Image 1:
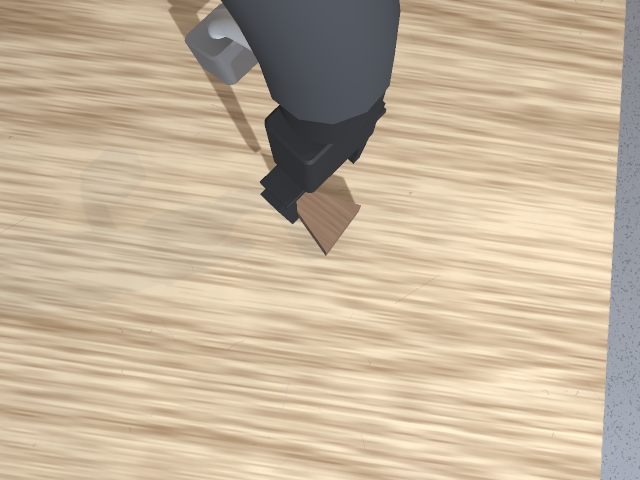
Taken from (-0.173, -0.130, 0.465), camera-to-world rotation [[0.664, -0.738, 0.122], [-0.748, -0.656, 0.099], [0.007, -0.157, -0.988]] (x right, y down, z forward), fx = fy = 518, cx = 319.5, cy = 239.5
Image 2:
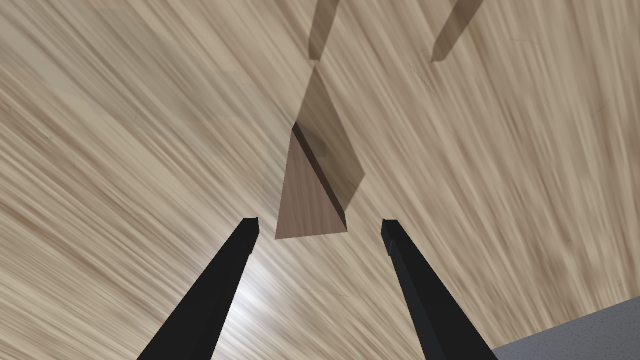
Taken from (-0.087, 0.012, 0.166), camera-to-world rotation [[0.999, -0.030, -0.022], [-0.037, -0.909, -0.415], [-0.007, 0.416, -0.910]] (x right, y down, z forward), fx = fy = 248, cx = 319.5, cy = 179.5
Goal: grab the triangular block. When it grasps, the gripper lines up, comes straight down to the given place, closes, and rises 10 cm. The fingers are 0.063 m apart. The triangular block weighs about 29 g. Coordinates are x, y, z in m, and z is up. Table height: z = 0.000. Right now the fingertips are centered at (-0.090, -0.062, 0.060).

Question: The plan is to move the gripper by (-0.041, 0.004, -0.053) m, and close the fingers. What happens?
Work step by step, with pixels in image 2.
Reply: Open fingertips: (217, 177) and (307, 178)
Their height above the table: 0.008 m
Way in: a finger hits the triangular block at (306, 183).
Answer: A finger hits the triangular block on the way in.
